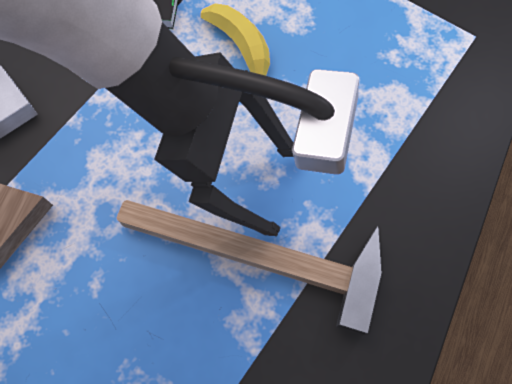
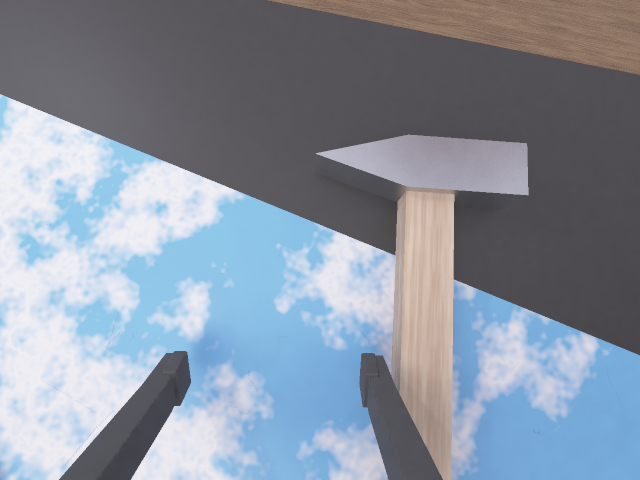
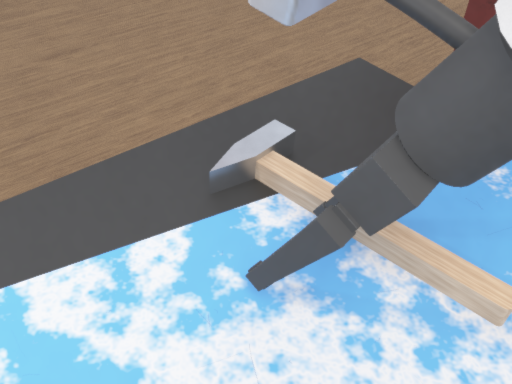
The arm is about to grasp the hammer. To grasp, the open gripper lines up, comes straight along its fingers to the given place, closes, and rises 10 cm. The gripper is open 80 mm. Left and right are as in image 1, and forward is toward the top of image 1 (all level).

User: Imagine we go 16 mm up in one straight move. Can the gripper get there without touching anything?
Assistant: Yes
